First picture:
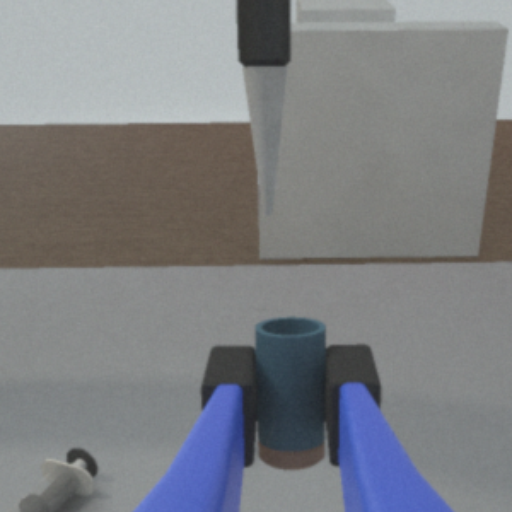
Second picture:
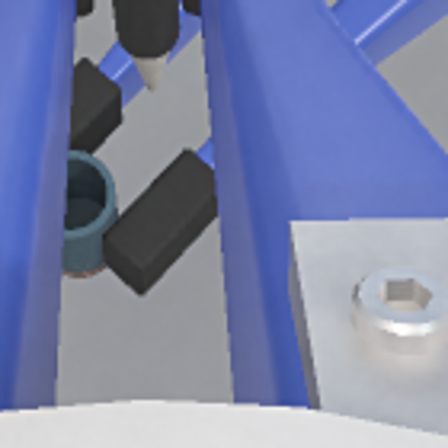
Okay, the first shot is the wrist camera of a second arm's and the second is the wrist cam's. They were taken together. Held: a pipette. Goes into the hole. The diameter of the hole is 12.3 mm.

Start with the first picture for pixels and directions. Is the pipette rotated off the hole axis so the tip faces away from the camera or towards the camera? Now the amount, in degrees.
1 degree towards

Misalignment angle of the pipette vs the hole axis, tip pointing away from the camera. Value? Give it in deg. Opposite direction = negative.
-1

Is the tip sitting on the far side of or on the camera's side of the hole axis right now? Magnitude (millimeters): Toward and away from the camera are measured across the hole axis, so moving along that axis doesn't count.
16 mm to the camera's side

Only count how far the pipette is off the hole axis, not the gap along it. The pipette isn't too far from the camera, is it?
No, it isn't.
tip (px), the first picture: (268, 215)
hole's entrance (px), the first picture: (290, 326)
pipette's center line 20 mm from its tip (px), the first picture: (265, 95)
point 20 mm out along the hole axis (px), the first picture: (289, 230)
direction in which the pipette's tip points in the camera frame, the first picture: [0.02, 0.93, 0.36]
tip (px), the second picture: (152, 87)
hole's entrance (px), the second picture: (71, 193)
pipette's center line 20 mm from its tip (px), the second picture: (149, 42)
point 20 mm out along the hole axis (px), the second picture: (63, 158)
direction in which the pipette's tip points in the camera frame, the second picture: [0.03, 0.43, 0.90]
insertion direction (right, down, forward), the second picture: [0.02, 0.44, 0.90]
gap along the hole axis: 26 mm
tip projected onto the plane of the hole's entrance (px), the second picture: (154, 138)
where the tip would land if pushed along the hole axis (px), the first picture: (271, 351)
